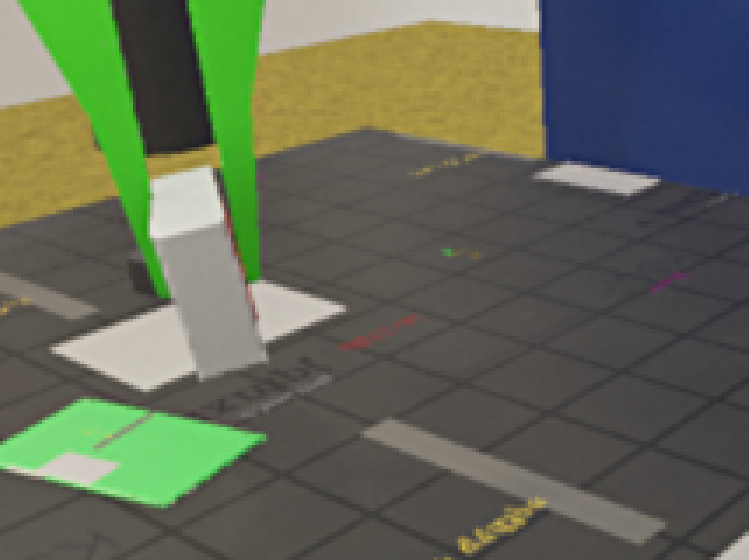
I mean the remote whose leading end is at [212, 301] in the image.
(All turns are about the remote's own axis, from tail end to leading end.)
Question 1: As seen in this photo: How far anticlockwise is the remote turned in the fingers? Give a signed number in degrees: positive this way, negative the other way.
5.6

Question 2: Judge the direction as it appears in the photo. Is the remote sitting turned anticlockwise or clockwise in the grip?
anticlockwise
